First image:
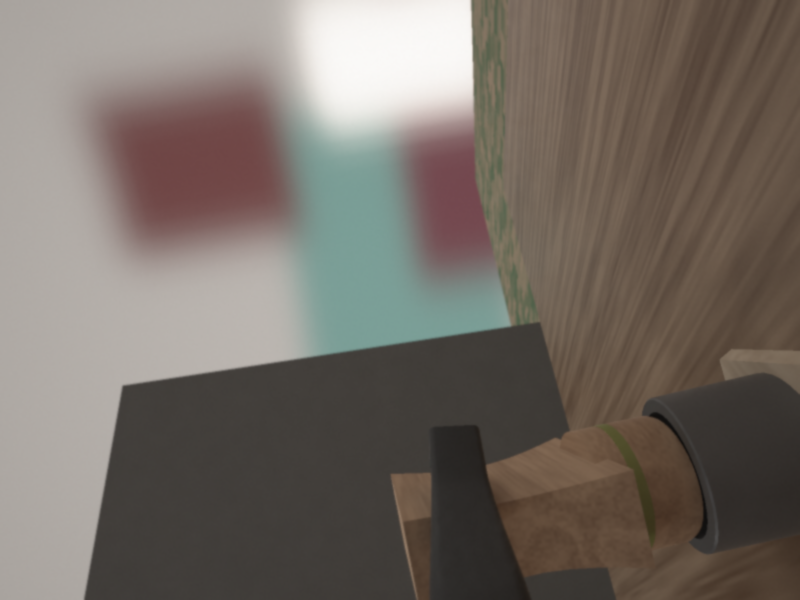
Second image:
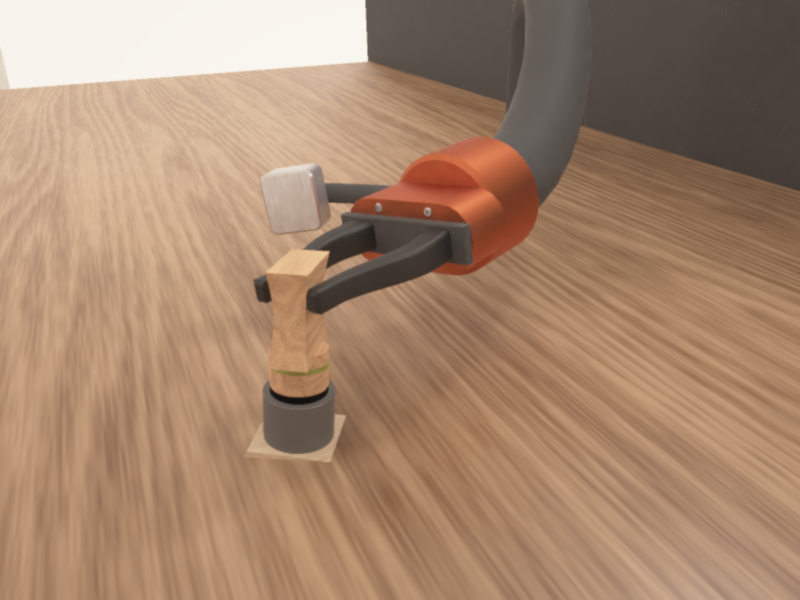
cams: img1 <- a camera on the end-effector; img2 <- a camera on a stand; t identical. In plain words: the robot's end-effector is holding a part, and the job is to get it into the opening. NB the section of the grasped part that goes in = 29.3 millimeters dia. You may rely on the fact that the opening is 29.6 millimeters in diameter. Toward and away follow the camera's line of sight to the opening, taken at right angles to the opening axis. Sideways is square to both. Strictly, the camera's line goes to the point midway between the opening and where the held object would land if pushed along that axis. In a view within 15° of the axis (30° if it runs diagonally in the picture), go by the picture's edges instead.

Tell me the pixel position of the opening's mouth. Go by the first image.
x=674, y=473
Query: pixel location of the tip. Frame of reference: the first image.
x=666, y=475
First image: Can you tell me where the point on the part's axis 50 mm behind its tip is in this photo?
x=461, y=522
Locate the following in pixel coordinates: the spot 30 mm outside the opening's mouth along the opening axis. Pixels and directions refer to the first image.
x=550, y=501
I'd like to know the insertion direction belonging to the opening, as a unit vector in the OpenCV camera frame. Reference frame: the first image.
[0.97, -0.24, -0.05]
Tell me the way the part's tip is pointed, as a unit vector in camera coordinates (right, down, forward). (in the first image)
[0.98, -0.19, 0.08]
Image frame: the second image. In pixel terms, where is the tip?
x=299, y=385
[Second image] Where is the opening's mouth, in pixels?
x=299, y=388
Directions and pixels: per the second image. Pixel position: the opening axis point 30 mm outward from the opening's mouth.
x=299, y=335
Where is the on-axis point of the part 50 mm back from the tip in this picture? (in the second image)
x=299, y=289
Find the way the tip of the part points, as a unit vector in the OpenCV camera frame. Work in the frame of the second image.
[-0.04, 0.95, 0.31]
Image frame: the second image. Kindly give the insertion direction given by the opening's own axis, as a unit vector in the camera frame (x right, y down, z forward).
[-0.06, 0.90, 0.43]
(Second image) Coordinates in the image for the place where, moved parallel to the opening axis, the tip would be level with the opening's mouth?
x=299, y=388
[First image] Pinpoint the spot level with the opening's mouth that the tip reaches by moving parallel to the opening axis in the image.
x=674, y=474
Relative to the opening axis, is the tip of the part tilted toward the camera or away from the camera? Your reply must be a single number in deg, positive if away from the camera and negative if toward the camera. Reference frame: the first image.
8
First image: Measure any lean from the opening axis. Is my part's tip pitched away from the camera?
Yes.
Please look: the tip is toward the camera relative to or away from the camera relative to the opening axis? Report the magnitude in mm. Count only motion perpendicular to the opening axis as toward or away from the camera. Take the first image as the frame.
toward, 0.1 mm
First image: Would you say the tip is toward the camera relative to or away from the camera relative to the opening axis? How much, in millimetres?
toward, 0.1 mm
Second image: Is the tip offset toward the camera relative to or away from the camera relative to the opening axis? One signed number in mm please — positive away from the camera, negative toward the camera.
0.1
